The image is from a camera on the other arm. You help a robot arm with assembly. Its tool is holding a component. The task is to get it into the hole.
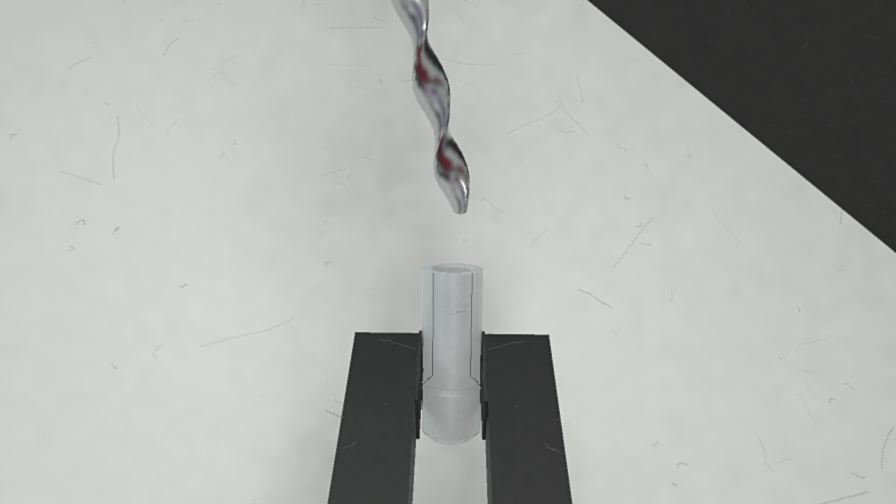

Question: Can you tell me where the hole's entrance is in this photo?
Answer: [452, 268]
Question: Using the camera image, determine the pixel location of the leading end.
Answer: [459, 208]
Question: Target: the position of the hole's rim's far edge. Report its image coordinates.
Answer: [452, 265]
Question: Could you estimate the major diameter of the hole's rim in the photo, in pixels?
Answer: 40
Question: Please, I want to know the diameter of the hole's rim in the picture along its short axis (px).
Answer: 7
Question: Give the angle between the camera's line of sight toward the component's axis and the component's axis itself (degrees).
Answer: 70
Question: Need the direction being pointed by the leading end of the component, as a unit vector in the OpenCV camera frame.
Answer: [0.22, 0.89, 0.40]
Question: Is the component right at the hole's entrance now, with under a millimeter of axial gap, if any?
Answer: no
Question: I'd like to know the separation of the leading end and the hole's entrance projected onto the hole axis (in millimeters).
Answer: 11.9
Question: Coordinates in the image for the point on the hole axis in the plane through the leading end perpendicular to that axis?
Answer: [453, 206]
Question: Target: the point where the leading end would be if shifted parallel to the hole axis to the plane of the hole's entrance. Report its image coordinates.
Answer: [459, 272]
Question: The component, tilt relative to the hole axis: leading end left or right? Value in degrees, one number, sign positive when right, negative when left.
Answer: 13
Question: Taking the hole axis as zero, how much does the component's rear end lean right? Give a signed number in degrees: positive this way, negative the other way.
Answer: -13
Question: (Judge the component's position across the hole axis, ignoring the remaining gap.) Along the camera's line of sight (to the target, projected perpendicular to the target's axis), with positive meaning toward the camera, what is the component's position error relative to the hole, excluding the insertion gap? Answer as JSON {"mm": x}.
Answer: {"mm": 4.5}
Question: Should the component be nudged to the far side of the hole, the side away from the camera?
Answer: Yes
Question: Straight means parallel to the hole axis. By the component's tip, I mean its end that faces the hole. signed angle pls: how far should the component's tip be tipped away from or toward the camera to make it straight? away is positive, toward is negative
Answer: -16°
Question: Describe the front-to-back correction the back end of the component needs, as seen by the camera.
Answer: Leaning away from the camera
